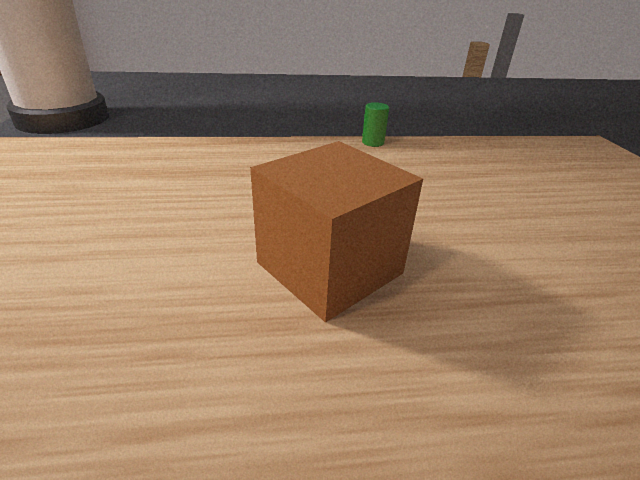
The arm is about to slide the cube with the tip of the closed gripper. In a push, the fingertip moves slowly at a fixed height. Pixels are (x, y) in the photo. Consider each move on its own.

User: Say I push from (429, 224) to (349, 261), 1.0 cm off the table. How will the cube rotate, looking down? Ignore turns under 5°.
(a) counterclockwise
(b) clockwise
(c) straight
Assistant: b

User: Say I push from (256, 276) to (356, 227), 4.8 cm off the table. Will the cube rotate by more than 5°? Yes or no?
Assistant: Yes

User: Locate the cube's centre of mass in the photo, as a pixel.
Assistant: (332, 224)

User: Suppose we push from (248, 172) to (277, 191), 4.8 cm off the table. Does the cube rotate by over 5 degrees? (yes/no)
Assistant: yes

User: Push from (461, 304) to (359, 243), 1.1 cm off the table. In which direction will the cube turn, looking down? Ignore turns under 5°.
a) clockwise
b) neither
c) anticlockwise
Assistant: c
